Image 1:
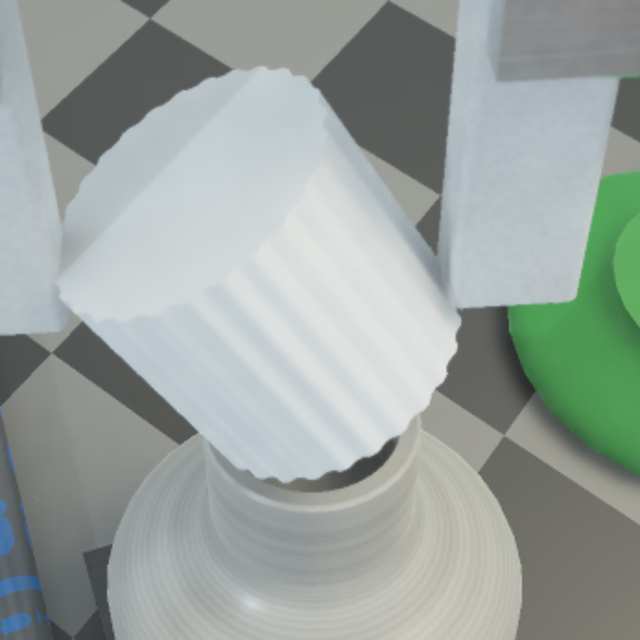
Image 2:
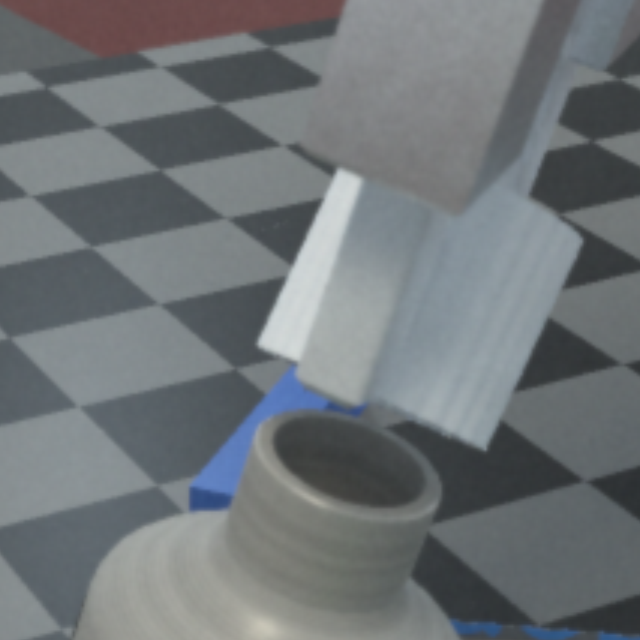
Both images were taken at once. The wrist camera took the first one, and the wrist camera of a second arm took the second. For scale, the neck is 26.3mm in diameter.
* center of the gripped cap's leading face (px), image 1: (328, 356)
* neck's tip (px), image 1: (311, 419)
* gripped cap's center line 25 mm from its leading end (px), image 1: (208, 217)
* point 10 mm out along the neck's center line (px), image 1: (310, 363)
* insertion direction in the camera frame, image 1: [0.04, 0.70, 0.71]
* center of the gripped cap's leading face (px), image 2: (370, 397)
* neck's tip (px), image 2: (349, 460)
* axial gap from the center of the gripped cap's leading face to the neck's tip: 11.0 mm
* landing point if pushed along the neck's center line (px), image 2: (344, 466)
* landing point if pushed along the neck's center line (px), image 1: (328, 418)
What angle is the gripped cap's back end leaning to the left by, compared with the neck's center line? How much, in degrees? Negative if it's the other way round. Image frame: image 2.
-5
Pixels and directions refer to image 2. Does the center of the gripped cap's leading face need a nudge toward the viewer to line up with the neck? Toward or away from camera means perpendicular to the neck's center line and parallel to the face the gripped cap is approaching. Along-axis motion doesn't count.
no
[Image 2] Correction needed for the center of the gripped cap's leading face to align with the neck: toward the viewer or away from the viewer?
away
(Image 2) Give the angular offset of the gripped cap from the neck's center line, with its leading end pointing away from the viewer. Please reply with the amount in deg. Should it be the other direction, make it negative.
-29
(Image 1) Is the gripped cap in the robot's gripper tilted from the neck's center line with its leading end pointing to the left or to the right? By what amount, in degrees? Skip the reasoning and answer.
right, 29°
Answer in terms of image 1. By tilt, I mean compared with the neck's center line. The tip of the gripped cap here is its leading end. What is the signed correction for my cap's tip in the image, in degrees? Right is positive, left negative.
-29°
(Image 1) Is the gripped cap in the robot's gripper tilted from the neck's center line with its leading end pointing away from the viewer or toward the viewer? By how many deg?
away, 3°
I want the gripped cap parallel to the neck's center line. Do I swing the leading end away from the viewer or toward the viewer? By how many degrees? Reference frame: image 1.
toward, 3°
